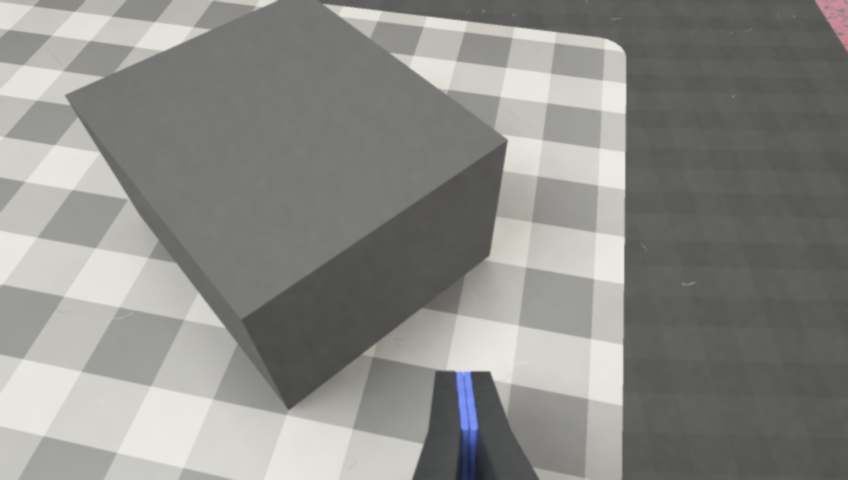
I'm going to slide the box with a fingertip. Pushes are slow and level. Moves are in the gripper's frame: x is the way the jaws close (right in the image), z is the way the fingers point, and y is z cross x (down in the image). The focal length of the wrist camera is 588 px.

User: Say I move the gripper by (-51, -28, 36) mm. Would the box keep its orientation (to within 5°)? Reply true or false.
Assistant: false

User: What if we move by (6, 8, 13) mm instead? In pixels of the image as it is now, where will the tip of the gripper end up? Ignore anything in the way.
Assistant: (477, 408)

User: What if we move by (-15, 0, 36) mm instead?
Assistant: (412, 349)

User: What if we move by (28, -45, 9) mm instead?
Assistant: (569, 243)
